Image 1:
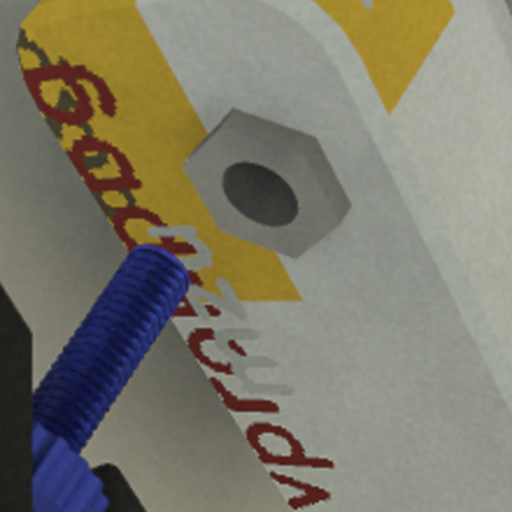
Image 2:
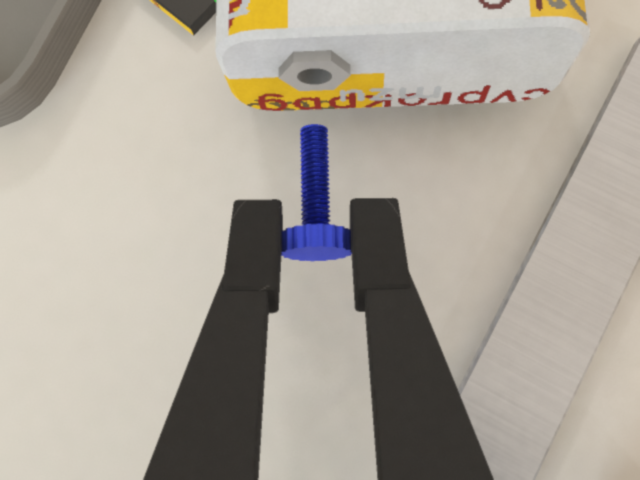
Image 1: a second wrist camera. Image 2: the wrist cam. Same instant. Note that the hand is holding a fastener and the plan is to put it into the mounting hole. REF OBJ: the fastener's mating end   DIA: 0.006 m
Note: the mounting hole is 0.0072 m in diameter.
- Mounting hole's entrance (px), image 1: [259, 194]
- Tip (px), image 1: [160, 268]
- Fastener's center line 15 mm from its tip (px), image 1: [72, 399]
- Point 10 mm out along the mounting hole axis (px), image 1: [205, 276]
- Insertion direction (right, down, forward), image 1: [0.50, -0.75, 0.44]
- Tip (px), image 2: [314, 129]
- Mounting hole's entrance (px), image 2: [314, 76]
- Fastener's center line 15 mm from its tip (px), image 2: [315, 198]
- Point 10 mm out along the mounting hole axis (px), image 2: [315, 122]
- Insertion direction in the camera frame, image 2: [-0.01, -0.97, 0.23]
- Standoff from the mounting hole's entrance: 9.4 mm
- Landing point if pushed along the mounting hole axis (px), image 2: [313, 87]
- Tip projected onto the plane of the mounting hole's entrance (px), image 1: [212, 193]
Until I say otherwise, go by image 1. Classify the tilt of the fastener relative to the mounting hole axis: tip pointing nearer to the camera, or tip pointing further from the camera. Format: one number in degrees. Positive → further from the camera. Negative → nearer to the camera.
-0.3
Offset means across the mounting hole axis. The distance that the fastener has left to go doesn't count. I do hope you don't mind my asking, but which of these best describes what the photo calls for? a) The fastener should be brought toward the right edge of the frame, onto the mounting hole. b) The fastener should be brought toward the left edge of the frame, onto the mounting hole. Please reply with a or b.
a
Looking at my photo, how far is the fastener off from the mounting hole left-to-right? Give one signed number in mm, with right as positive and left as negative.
-3.4 mm
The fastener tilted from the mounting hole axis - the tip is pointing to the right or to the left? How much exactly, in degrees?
0.4° left
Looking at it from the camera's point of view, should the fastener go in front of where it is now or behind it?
front
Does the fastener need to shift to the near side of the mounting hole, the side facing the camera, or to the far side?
near
